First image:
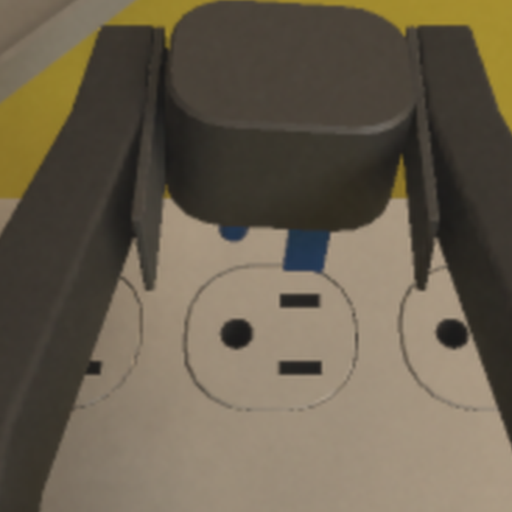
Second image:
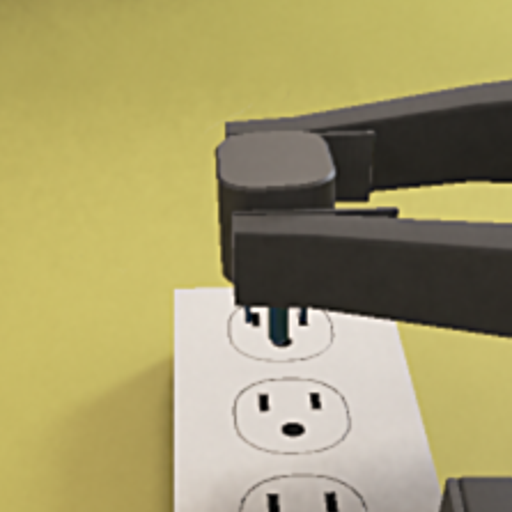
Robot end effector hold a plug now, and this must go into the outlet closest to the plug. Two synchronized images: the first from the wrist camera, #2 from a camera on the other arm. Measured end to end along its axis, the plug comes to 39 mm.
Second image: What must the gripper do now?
Swing the plug's tail end 2° to the right and 5° toward the viewer, pivoting on its tip. Move the plug 4.0 mm to the right. Then slide it straight in.
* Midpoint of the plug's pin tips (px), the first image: x=270, y=233
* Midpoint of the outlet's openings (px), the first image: x=270, y=333
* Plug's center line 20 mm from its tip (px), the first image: x=280, y=152
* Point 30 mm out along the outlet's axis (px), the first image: x=268, y=237
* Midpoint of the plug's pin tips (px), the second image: x=276, y=326
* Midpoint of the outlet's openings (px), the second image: x=291, y=414
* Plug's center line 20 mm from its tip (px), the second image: x=275, y=244
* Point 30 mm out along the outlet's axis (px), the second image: x=295, y=307
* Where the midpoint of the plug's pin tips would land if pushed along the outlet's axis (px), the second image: x=274, y=414
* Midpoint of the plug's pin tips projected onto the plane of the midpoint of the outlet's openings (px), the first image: x=271, y=312
